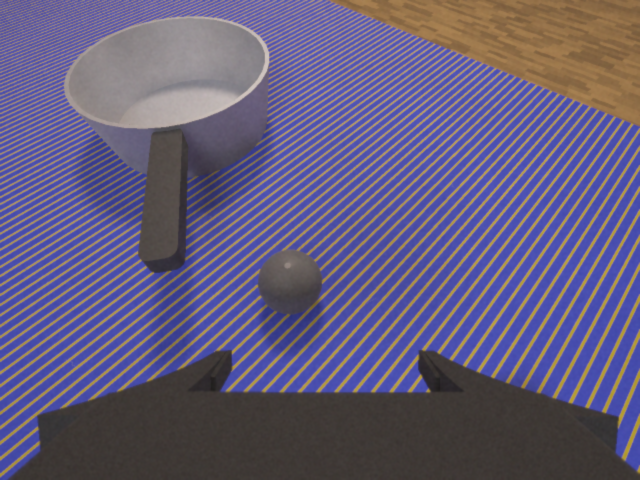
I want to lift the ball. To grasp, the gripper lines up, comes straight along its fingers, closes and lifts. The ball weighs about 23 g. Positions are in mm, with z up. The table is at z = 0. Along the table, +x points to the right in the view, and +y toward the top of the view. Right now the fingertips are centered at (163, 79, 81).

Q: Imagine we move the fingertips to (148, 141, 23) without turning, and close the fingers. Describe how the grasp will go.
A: It's held firmly, and lifts cleanly.

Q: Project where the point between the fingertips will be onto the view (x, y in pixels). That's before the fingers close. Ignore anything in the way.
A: (300, 286)

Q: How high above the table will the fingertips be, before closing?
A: 23 mm
